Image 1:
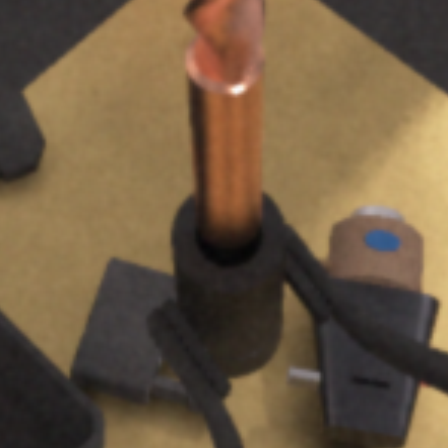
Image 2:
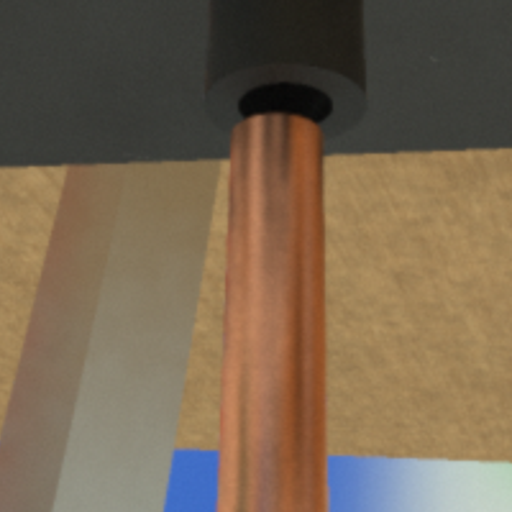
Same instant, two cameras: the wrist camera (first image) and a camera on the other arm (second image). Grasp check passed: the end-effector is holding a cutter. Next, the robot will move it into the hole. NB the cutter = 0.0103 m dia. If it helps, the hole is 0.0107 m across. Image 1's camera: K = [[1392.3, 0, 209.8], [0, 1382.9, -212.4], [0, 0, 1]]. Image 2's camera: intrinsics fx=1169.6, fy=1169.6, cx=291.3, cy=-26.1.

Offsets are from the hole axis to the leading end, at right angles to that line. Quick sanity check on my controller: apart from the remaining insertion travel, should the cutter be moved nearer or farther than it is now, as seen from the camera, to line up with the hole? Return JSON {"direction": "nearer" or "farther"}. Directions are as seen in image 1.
{"direction": "nearer"}
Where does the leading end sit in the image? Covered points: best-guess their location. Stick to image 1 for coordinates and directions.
(228, 219)
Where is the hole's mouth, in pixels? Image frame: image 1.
(228, 234)
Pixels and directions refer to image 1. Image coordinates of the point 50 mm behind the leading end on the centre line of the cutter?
(224, 57)
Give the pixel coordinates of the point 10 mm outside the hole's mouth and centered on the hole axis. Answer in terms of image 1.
(228, 207)
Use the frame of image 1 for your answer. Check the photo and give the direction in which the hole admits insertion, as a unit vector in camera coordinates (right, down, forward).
[0.02, 0.66, 0.75]
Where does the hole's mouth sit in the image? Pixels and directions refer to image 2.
(285, 106)
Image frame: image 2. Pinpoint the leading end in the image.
(277, 128)
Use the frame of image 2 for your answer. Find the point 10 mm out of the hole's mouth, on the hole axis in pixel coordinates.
(284, 188)
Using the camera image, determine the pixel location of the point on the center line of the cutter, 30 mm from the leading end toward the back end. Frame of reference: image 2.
(273, 403)
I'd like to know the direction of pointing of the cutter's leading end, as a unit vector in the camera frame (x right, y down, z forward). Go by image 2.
[0.00, -0.81, 0.59]
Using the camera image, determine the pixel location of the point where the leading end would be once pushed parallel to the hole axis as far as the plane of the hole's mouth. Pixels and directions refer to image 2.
(277, 112)
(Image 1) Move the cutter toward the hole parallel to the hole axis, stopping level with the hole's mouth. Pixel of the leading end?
(228, 225)
